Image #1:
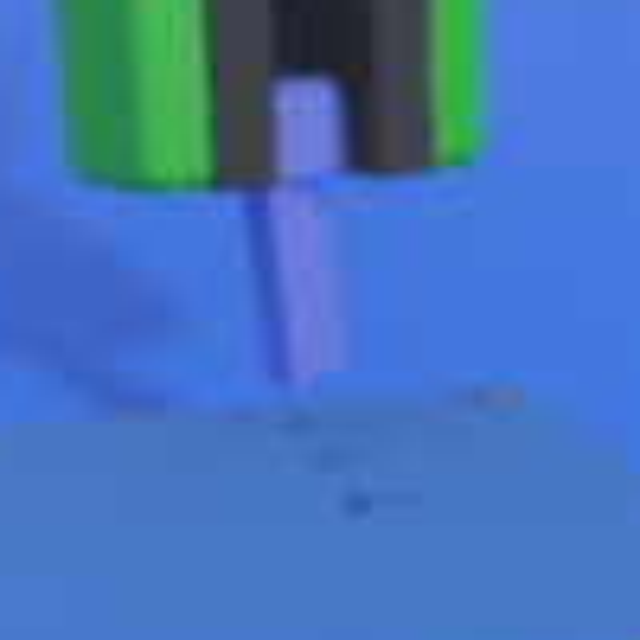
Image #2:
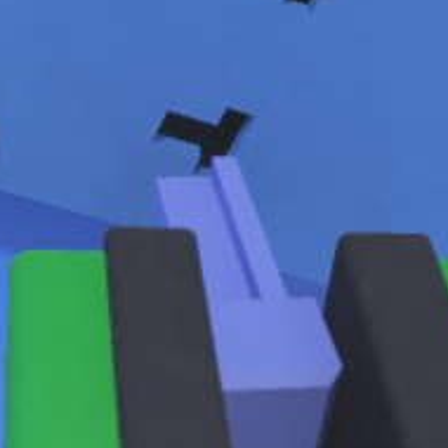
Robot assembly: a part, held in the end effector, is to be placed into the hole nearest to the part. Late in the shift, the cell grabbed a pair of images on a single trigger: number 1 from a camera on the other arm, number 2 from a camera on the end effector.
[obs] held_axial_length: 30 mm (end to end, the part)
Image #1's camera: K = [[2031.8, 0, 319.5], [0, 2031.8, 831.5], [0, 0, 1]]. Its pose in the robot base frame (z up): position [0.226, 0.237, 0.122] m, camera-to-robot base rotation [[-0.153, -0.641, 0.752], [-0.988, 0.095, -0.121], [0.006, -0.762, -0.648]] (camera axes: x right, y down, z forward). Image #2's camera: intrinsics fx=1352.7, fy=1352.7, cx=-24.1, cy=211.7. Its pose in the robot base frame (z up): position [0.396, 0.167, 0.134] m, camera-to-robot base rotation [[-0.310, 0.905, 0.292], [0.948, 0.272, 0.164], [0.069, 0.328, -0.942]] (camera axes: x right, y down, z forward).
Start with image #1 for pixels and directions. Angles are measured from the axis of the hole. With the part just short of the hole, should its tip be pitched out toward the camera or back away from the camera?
Out toward the camera
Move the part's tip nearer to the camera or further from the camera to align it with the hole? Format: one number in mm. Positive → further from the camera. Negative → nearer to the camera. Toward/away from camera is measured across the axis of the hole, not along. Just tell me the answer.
-3
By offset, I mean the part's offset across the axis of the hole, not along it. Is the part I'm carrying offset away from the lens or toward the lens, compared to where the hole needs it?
It's offset away from the lens.
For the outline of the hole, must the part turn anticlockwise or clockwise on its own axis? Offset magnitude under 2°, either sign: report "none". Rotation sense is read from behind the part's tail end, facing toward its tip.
Clockwise
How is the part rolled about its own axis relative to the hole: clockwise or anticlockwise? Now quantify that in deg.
18° anticlockwise
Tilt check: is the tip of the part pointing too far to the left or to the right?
right
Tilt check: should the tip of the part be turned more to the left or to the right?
left
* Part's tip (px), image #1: (311, 378)
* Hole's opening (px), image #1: (318, 423)
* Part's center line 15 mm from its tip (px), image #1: (292, 237)
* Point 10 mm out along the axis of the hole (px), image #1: (314, 329)
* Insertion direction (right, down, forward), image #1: [0.04, 0.92, 0.38]
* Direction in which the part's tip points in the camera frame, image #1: [0.13, 0.90, 0.41]
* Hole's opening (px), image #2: (198, 137)
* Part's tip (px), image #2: (192, 188)
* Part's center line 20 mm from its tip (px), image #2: (238, 333)
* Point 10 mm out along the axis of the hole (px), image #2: (209, 200)
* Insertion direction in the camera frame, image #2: [0.03, -0.59, 0.80]
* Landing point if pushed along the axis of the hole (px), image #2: (187, 161)
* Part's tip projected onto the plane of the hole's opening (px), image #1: (312, 418)
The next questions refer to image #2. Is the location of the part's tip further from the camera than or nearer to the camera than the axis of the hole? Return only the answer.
Further
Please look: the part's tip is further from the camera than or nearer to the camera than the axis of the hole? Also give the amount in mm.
3 mm further
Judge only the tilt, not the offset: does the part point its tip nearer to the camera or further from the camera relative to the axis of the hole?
Nearer
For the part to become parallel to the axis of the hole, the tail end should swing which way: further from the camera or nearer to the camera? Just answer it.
Nearer
